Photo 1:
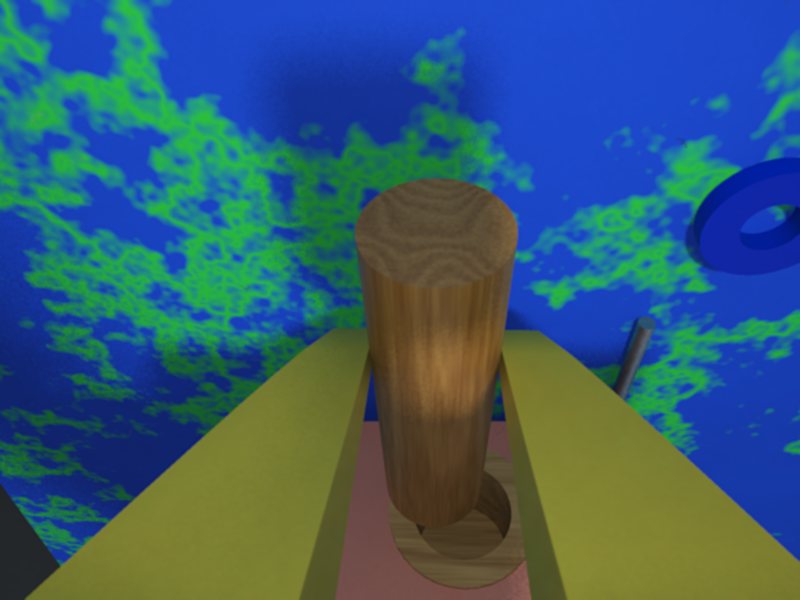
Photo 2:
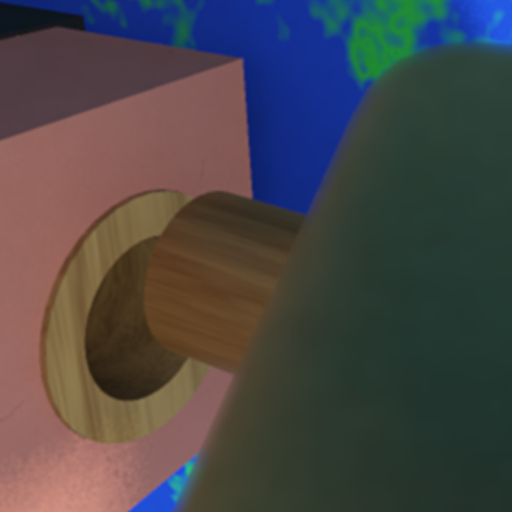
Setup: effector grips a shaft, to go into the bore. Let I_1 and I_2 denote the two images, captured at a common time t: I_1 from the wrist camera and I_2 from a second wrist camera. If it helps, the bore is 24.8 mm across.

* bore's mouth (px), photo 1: (462, 509)
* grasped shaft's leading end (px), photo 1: (433, 480)
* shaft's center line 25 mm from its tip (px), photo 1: (434, 431)
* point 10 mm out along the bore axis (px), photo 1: (462, 492)
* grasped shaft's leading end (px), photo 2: (204, 272)
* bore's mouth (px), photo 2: (150, 318)
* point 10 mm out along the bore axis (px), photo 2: (205, 335)
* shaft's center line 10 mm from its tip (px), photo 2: (261, 291)
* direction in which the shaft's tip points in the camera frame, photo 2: [-0.89, -0.26, 0.38]
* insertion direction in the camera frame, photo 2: [-0.89, -0.22, 0.39]
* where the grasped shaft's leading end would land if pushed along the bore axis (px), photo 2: (168, 261)
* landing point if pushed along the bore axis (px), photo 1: (434, 491)
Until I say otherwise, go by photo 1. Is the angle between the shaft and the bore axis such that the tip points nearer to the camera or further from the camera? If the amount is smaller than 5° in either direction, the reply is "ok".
ok
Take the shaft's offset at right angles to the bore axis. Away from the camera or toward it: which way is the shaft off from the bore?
away
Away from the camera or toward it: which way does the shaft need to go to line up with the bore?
toward
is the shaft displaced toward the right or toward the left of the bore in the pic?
toward the left
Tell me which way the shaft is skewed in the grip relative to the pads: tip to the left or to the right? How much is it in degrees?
0.0°
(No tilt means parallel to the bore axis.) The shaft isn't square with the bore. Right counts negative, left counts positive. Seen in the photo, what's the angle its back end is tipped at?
-2.0°
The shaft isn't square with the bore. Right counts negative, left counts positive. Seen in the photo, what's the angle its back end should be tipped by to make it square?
2.0°
